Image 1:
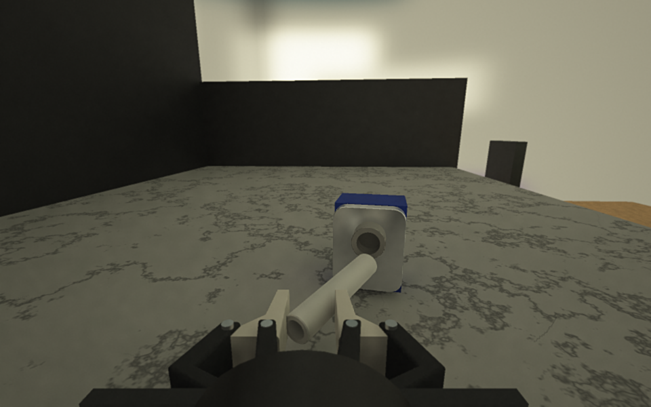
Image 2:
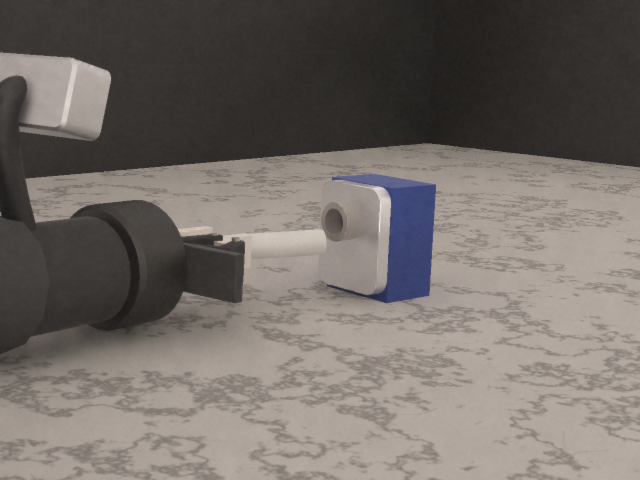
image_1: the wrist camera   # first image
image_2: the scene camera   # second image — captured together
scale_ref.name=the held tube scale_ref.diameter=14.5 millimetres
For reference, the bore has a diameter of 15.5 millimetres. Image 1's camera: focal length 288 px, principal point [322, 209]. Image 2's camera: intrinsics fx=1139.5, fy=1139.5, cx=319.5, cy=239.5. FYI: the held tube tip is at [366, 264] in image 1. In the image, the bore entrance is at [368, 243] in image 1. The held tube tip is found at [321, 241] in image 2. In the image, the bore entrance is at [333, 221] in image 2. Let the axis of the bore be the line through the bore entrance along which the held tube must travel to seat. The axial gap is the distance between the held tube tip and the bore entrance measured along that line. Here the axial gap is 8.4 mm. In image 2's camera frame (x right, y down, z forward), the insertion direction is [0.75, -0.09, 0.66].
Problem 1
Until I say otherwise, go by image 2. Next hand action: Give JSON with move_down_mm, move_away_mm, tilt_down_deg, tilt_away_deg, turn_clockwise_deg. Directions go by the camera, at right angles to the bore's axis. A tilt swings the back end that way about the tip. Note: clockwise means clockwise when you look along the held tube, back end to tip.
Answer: {"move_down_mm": -10.6, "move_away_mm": -2.7, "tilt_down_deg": 3, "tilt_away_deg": -21, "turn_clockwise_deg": 0}
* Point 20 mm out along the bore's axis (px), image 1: [365, 255]
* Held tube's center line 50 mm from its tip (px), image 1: [323, 304]
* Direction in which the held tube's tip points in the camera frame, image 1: [0.55, -0.25, 0.80]
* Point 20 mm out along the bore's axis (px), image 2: [307, 224]
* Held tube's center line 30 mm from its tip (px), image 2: [271, 245]
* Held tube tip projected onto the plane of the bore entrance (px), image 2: [332, 240]
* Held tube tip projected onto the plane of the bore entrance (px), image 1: [367, 258]
